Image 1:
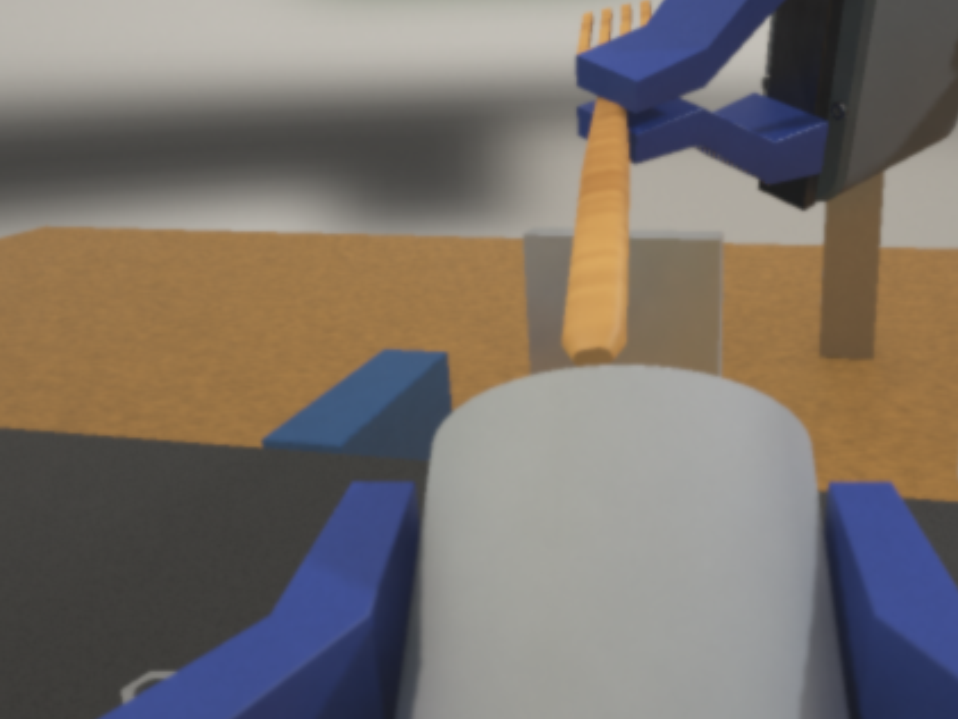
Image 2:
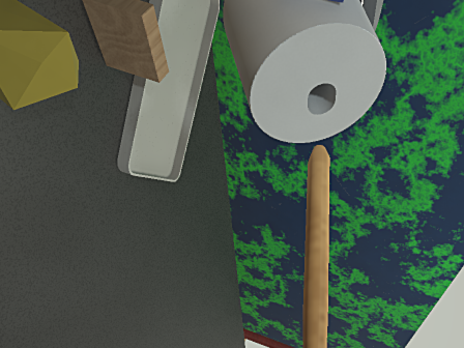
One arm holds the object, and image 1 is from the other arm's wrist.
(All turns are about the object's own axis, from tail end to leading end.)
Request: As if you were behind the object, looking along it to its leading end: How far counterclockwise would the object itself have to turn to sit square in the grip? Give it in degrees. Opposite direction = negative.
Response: 13

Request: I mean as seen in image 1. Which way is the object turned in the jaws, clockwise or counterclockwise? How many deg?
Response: 13° counterclockwise

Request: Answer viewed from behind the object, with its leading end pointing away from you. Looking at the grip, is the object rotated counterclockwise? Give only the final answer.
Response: no

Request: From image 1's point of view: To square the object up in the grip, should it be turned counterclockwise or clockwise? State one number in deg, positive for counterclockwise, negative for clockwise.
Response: -13
